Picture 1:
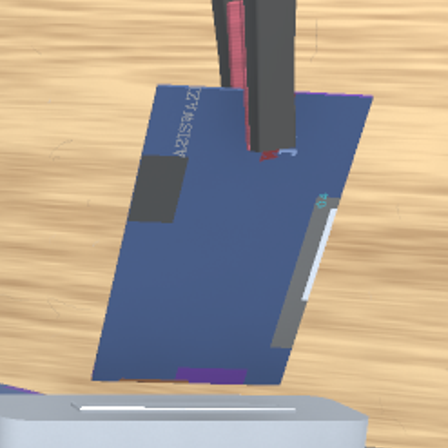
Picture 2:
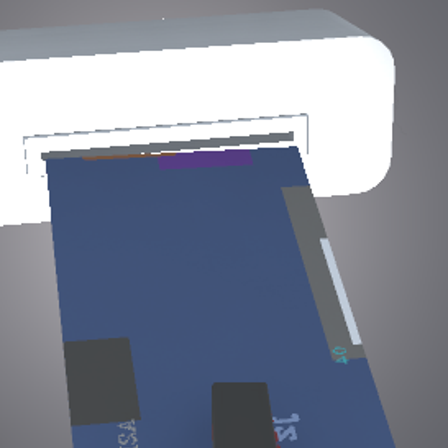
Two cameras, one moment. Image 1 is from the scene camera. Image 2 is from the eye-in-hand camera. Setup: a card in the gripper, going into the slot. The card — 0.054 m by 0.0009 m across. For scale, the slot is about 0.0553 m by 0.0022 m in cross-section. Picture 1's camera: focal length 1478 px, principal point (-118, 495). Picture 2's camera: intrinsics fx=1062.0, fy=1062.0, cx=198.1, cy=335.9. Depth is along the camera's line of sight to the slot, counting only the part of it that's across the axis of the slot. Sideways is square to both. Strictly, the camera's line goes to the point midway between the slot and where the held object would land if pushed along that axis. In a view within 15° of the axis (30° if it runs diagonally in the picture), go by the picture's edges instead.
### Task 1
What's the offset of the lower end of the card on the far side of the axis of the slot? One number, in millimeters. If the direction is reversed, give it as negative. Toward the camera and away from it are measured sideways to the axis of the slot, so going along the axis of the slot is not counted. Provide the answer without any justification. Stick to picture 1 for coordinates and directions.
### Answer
0

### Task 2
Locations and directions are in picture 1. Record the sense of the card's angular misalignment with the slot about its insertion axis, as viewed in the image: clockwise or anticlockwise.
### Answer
clockwise

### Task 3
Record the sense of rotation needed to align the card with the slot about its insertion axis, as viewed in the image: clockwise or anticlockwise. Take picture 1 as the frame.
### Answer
anticlockwise

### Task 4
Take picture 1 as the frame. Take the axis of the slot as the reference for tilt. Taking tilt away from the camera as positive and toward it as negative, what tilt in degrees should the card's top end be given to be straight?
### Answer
+23°

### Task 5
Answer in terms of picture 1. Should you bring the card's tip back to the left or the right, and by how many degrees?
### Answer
The right, 8°

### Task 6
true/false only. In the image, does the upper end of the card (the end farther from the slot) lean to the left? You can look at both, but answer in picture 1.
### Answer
false
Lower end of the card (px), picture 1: (186, 382)
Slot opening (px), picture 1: (184, 404)
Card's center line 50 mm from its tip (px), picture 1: (230, 223)
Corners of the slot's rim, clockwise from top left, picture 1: (87, 403), (275, 404), (278, 405), (89, 405)
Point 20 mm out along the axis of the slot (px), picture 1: (190, 333)
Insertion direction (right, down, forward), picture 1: [-0.04, 0.96, 0.26]
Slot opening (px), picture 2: (169, 146)
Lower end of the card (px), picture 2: (173, 153)
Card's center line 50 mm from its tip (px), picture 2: (211, 333)
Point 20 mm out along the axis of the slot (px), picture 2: (182, 173)
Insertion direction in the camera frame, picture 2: [-0.16, -0.43, 0.89]
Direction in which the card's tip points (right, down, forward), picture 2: [-0.15, -0.77, 0.62]
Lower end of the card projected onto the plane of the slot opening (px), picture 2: (169, 145)
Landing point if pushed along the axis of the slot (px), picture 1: (184, 404)

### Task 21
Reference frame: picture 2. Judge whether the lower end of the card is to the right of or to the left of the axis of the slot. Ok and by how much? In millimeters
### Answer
0 mm

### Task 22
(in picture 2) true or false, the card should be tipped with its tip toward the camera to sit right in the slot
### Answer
false
